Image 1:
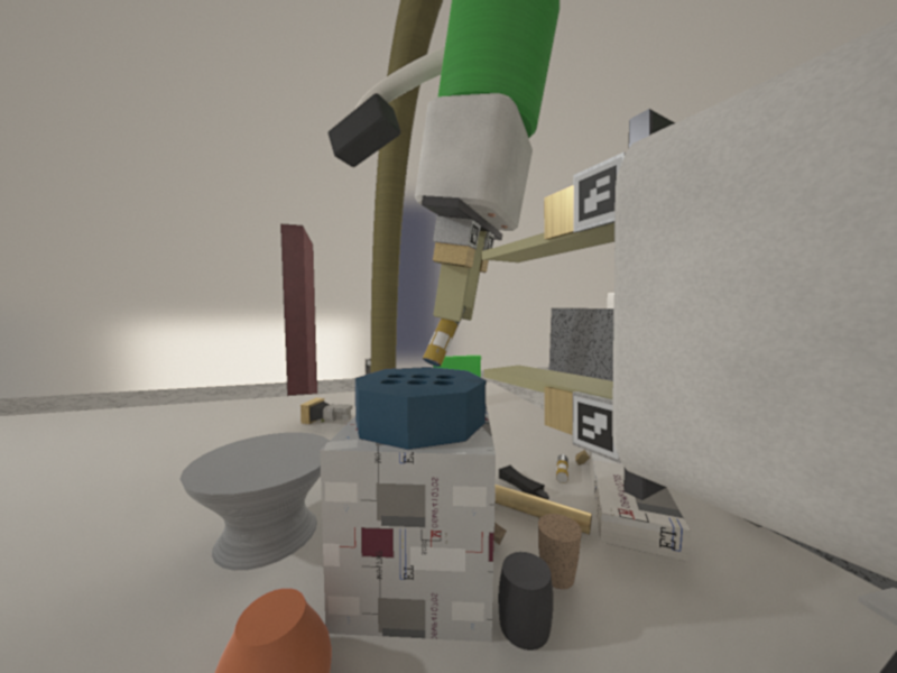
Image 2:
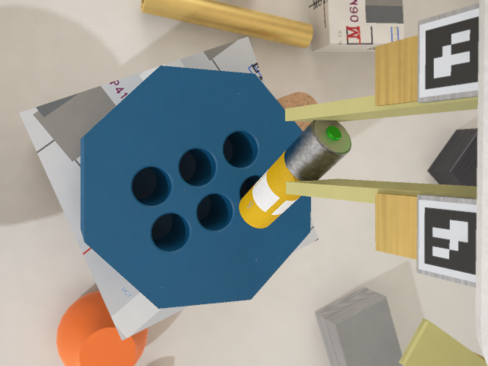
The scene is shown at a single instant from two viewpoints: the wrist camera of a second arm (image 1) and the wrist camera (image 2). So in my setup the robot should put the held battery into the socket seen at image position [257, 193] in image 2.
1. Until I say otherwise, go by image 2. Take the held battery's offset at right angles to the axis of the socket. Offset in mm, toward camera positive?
5.3 mm
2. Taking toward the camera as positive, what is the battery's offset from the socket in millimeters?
5.3 mm
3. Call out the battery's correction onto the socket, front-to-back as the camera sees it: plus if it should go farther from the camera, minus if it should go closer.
+5.3 mm
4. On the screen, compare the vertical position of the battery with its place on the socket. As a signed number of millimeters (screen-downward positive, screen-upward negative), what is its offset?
+7.2 mm
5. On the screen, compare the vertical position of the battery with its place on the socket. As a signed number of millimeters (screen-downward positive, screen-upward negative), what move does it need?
-7.2 mm
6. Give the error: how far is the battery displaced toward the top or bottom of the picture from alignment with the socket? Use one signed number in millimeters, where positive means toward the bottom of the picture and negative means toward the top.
+7.2 mm
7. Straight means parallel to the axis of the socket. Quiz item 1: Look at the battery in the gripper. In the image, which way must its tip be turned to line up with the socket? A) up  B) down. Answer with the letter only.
A
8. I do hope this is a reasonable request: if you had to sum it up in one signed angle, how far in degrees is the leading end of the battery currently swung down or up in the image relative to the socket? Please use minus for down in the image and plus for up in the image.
-35°
